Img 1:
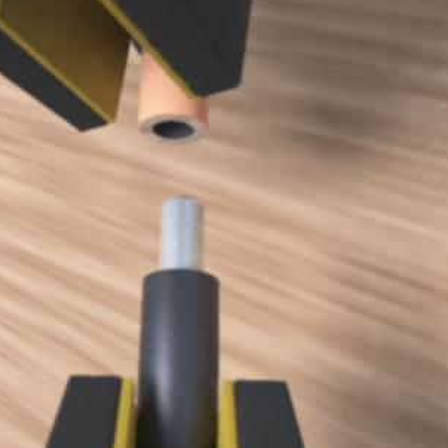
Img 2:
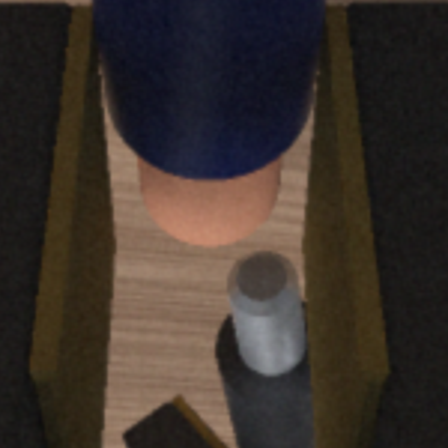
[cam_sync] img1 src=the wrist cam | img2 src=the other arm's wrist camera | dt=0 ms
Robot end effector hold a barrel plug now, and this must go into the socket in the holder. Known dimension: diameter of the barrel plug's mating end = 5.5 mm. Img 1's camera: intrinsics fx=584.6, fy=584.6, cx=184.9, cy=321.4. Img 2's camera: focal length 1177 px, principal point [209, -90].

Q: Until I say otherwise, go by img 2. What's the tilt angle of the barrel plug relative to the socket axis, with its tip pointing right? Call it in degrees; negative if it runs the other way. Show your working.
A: Tip at [261, 277]
20 mm back along its center line: [281, 396]
If it were straight, that would be at [254, 364]
The difference has a component of 27.0 px right
At about 11.41 px/mm, that's 27.0 / 11.41 = 2.4 mm
Its back end leans asin(2.4 / 20) = 7° that way, so its tip points left
So: -7
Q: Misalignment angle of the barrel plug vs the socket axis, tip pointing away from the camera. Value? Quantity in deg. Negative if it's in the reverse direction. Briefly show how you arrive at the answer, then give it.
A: Tip at [261, 277]
20 mm back along its center line: [281, 396]
If it were straight, that would be at [254, 364]
The difference has a component of 31.8 px towards the camera
At about 11.72 px/mm, that's 31.8 / 11.72 = 2.7 mm
Its back end leans asin(2.7 / 20) = 8° that way, so its tip points away from the camera
So: 8
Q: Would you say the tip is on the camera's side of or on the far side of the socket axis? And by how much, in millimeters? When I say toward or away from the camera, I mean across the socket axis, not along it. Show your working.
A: Img 2: tip at [261, 277], socket at [210, 179]
Img 1: tip at [183, 203], socket at [173, 130]
Let g be the gap along the axis, d the offset away from img 2's camera, and s the offset to the right in img 2
s ≈ 4.0 mm
In img 2 it looks 7.3 mm out along the axis: 0.44 g - 0.9 d + 0.05 s = 7.3
In img 1 it looks 8.9 mm out along the axis: 0.91 g + 0.33 d - 0.27 s = 8.9
Solving: g = 11.7 mm, d = -2.1 mm
So: Camera's side, 2.1 mm
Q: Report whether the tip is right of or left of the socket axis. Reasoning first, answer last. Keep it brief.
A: Tip at [261, 277], socket at [210, 179]
Gap along the axis ≈ 11.7 mm
Pushed straight in, it lands at [267, 210]
Its miss has a component of 58.1 px right
Scale that way ≈ 14.66 px/mm
Offset = 58.1 / 14.66 = 4.0 mm
So: Right
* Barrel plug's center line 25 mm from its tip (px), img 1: [177, 395]
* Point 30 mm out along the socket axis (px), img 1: [163, 346]
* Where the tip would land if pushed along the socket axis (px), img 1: [187, 116]
